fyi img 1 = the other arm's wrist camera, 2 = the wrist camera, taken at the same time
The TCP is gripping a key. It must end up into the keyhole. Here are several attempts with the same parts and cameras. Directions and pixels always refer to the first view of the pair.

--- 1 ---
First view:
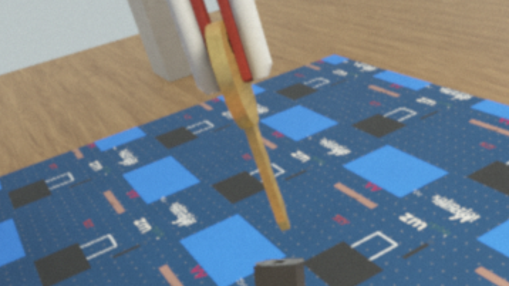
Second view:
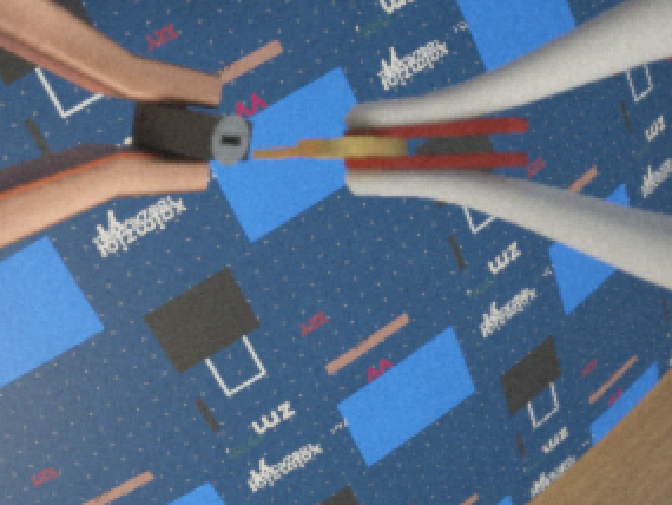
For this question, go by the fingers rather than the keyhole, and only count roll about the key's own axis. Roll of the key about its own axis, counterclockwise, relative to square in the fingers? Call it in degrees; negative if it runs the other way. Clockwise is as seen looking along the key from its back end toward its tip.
0

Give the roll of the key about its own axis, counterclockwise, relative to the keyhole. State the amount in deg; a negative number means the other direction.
2

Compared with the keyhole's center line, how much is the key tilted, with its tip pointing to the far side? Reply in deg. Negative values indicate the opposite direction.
17

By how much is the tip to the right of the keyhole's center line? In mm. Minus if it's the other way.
2

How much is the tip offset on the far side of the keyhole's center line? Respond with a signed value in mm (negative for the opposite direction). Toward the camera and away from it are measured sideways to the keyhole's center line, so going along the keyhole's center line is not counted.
1

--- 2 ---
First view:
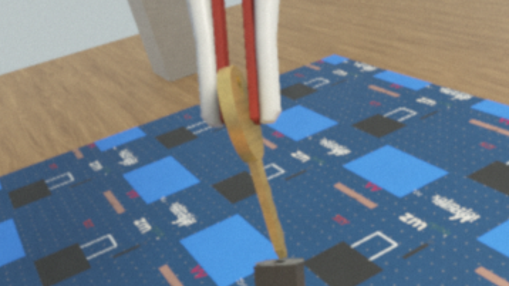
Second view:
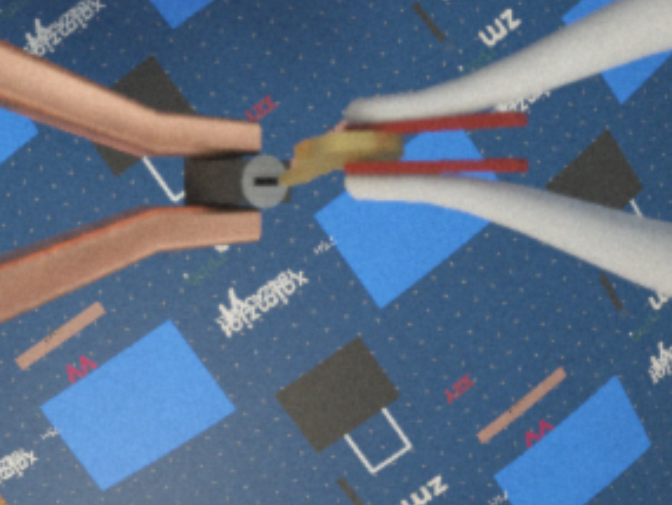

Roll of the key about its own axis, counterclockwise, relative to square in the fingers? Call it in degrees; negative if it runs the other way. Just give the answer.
0

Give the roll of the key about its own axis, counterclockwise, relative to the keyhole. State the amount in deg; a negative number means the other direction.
-1

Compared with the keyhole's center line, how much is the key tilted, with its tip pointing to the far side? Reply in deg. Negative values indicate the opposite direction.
12

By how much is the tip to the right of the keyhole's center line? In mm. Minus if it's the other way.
1

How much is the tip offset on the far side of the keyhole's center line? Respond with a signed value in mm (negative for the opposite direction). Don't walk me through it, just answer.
6
